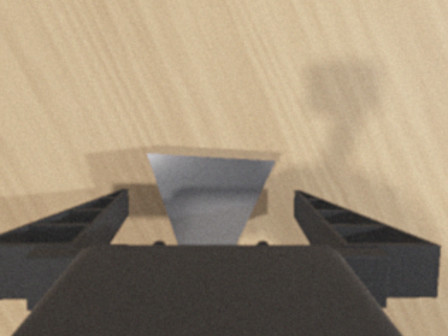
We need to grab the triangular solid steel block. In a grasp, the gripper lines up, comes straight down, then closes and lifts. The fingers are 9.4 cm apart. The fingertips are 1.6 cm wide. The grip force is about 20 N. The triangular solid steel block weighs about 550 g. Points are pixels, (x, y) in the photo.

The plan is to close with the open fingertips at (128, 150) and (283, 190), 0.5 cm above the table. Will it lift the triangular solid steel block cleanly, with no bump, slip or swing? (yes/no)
yes
